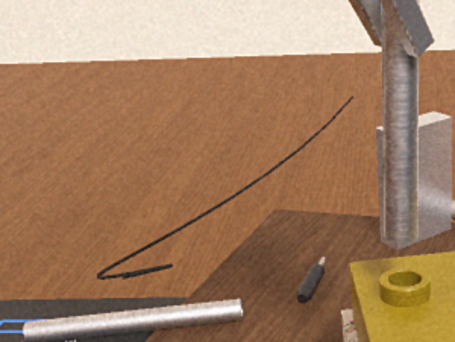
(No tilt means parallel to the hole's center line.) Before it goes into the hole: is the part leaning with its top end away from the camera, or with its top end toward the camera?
away
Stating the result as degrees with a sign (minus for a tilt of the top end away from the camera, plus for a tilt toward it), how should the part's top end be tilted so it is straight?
+3°
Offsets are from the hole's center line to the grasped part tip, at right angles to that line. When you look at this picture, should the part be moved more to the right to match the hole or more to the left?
right
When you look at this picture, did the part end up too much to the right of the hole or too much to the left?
left
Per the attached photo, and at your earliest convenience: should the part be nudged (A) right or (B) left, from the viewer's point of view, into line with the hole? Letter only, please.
A
